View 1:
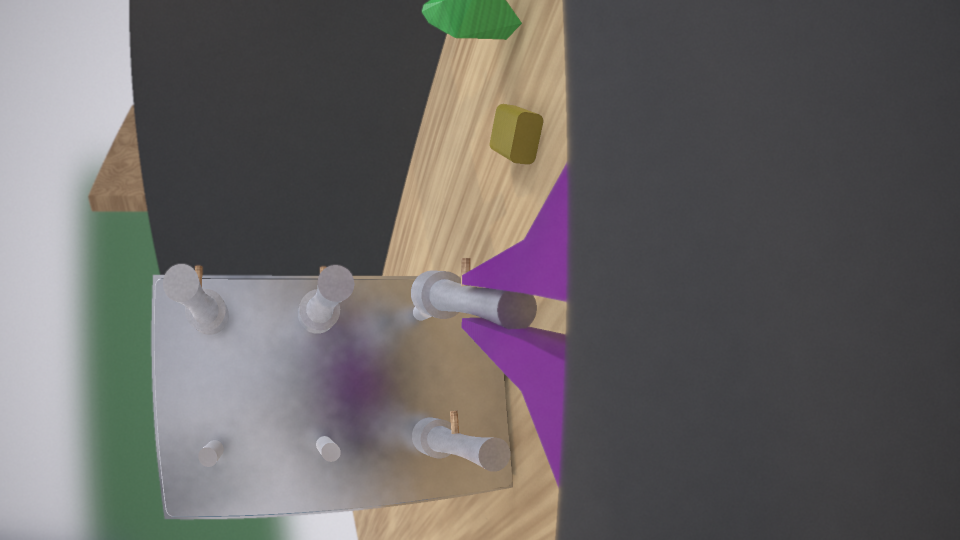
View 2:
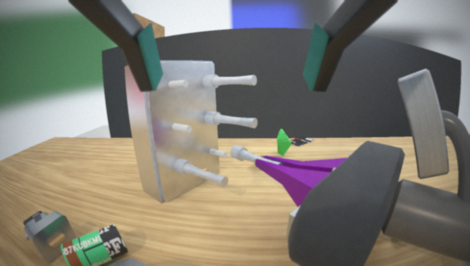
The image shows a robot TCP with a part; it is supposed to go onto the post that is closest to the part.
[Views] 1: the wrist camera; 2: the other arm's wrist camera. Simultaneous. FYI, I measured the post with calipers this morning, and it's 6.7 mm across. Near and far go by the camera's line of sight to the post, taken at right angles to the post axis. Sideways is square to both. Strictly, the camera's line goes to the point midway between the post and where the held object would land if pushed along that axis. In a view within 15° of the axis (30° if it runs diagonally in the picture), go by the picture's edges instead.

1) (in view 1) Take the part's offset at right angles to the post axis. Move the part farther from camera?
Yes
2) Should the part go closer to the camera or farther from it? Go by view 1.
Farther
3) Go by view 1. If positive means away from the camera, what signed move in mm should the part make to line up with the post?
+4.9 mm
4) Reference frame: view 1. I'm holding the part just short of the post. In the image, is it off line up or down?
up
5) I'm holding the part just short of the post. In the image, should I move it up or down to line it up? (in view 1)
down
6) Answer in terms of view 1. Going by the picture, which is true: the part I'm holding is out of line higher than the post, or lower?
higher
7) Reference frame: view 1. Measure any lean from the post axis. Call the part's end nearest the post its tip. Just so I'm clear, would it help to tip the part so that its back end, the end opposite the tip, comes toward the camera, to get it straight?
No
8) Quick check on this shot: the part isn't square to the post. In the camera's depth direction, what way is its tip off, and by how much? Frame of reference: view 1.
Away from the camera, 6°
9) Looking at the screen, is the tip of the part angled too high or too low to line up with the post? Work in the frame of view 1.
Too high
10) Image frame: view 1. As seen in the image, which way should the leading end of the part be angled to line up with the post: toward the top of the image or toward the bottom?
bottom
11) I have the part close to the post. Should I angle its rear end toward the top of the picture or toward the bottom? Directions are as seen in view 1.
Top
